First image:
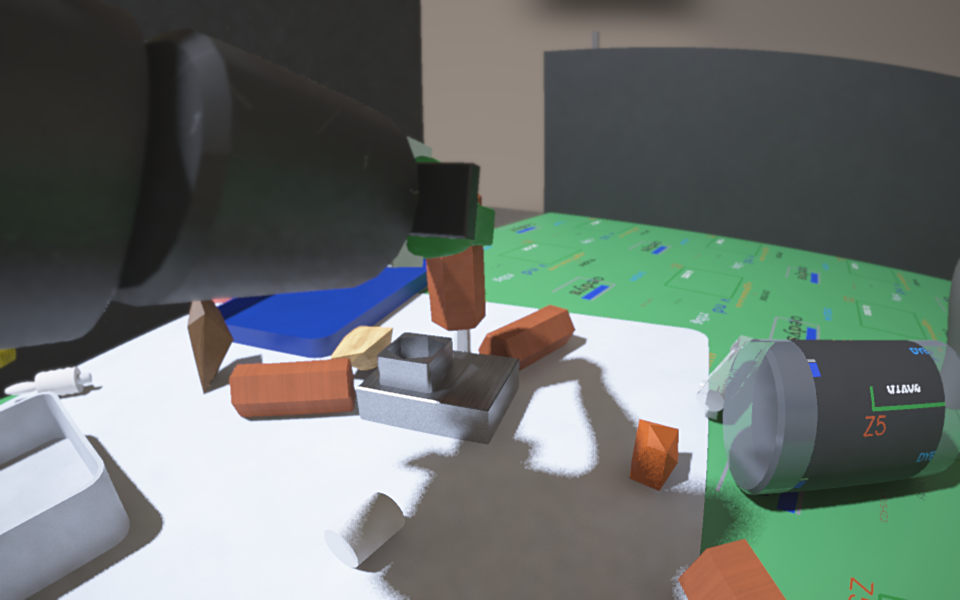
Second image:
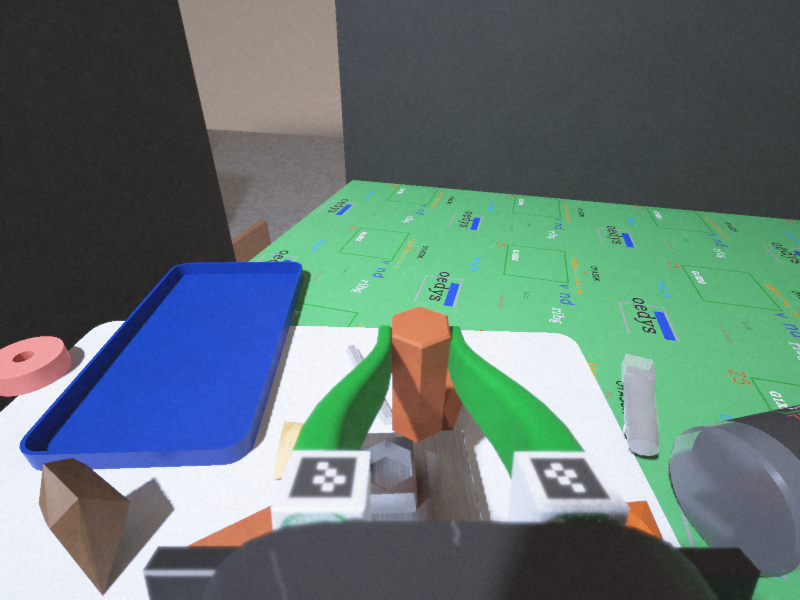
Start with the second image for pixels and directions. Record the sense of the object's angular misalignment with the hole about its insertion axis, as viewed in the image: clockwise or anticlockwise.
clockwise
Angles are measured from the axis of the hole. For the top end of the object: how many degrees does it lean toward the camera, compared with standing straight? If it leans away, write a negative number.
+3.8°
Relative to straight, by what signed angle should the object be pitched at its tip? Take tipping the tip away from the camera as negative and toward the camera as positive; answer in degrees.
+3.8°
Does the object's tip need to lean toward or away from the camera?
It needs to lean toward the camera.
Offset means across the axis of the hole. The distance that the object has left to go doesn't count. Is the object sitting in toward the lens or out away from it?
out
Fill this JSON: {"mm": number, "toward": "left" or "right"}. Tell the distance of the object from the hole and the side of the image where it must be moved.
{"mm": 15, "toward": "left"}
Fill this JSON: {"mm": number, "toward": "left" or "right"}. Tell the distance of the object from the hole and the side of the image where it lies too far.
{"mm": 15, "toward": "right"}
